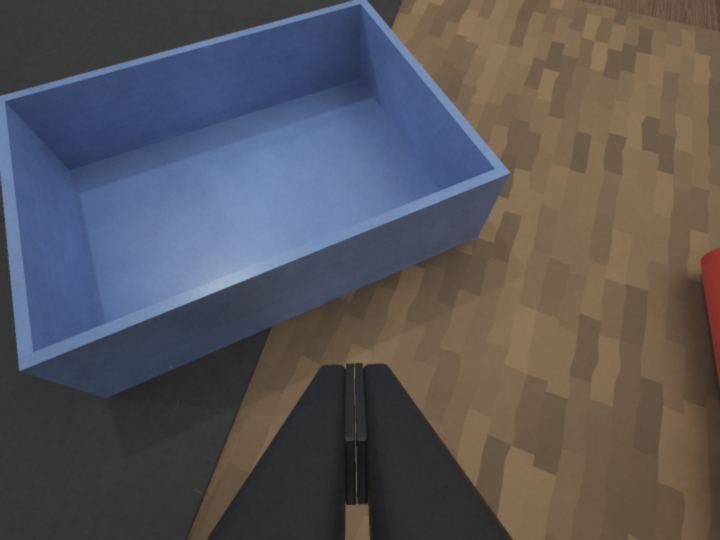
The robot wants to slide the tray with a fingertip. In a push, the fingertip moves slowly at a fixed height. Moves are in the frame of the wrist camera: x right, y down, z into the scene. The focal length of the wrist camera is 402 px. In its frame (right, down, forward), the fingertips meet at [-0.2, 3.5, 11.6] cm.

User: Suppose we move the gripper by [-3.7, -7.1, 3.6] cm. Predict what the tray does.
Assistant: It slides along with almost no turn.

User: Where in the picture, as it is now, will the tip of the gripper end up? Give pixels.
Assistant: [257, 173]

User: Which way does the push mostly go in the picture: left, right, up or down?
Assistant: up
